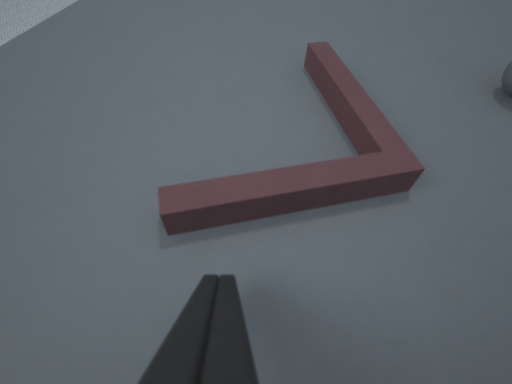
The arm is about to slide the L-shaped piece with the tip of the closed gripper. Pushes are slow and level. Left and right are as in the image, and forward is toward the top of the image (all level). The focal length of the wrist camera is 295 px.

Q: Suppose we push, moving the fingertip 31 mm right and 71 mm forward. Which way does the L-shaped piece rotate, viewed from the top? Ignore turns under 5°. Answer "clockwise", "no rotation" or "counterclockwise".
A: clockwise
